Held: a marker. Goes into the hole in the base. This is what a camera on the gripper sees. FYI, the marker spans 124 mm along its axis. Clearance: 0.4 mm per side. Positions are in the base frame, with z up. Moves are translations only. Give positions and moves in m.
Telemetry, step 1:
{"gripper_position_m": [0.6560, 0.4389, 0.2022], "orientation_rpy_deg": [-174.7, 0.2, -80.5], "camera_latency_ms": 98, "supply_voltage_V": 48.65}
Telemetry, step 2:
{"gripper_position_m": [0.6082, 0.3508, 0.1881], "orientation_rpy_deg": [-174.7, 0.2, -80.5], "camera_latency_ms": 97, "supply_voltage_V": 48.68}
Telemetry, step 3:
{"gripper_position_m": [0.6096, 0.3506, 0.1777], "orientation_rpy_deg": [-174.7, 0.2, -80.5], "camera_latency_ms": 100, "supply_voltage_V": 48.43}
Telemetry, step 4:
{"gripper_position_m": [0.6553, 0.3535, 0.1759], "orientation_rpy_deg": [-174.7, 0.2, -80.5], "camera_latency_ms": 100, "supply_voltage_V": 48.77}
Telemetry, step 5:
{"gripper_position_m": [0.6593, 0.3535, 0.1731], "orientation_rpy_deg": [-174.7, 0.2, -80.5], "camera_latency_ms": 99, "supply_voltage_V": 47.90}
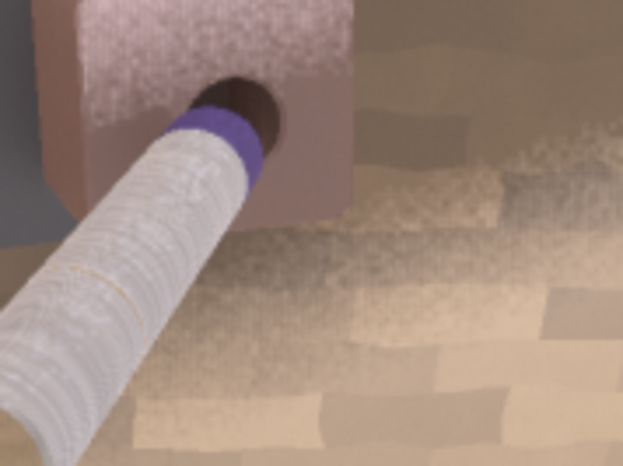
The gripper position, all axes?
[0.6593, 0.3535, 0.1731]
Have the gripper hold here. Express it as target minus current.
[0.0000, 0.0000, 0.0000]
